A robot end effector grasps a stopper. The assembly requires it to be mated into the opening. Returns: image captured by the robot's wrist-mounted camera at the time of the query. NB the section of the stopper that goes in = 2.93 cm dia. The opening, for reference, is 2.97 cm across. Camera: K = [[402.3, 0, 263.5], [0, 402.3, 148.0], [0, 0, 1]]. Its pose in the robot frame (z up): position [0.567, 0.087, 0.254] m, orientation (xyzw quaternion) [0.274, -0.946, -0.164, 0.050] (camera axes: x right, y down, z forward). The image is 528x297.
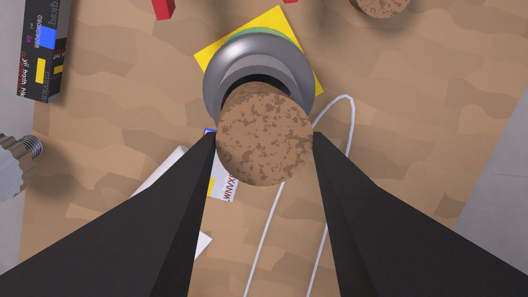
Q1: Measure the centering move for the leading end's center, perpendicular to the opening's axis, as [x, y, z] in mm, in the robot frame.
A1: [-0.5, -1.1, 0.0]

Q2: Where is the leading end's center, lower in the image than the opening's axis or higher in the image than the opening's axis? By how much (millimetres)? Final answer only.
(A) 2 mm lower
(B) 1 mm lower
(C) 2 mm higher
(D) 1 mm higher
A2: B

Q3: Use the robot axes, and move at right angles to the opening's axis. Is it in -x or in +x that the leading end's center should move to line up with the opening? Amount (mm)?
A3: 1 mm -x

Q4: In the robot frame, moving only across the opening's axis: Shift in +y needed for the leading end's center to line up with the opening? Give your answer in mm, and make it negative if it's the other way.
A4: -1

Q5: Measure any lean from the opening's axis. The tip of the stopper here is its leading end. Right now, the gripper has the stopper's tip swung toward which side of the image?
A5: Left

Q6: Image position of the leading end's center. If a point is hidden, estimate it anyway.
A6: [255, 113]

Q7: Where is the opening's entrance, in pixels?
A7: [258, 111]

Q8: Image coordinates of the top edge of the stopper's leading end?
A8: [255, 81]

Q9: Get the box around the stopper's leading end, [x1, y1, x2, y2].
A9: [223, 81, 287, 144]

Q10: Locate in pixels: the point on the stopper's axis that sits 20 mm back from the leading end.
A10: [260, 128]

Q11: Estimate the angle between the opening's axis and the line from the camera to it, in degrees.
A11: 14

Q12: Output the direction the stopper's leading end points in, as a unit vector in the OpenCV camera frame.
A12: [-0.11, -0.34, 0.93]

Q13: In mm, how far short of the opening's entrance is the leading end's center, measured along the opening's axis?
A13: Can't tell exactly when looking along the axis: about 0 to 6 mm. A look from the side would settle it.

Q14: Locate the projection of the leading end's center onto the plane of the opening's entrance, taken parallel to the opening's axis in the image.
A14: [255, 112]
